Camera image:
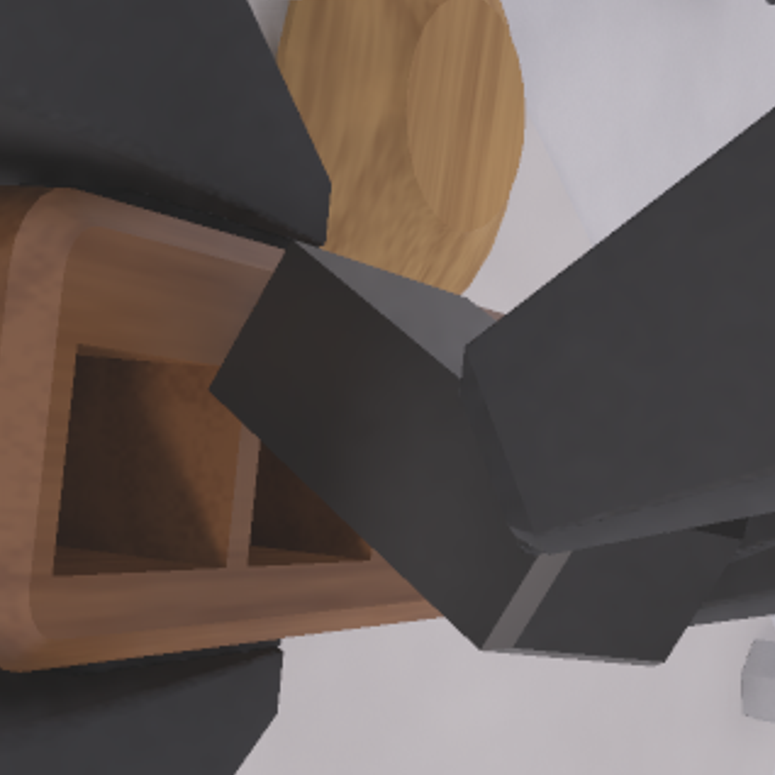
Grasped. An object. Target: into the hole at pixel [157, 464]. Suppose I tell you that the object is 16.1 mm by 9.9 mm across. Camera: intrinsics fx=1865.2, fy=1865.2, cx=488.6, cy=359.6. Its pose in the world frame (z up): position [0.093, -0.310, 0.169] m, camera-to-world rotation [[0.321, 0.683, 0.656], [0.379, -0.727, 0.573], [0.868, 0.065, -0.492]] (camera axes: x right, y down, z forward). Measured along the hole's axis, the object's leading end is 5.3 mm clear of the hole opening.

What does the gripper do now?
Tilt the object's back end 28° up in the image and 19° farther from the camera, pivoting on its leading end. Shift the object 8.4 mm down in the image and 9.8 mm closer to the camera. Then slide it straight in.
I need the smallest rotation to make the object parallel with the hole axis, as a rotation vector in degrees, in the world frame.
[-33, -4, 4]
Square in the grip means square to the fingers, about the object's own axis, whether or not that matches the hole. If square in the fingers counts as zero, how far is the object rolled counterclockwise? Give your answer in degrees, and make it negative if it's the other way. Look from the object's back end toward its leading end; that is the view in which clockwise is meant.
21
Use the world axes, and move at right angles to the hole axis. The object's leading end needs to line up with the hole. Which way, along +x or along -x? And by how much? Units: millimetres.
-x, 2.2 mm
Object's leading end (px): (335, 334)
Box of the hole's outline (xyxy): [51, 343, 246, 576]
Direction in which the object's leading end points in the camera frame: [-0.63, -0.51, 0.59]
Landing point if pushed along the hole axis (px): (256, 327)
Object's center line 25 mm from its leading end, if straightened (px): (745, 365)
